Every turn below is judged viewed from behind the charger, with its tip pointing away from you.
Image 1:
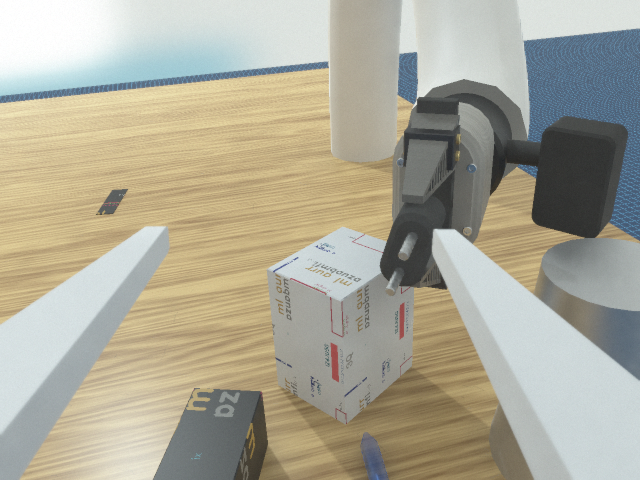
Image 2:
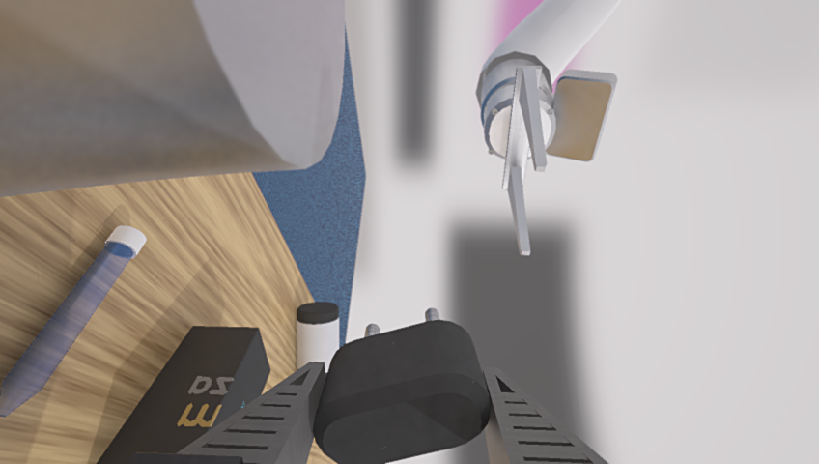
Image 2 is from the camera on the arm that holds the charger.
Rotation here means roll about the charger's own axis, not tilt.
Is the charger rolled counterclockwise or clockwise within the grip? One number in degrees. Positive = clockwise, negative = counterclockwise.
-17
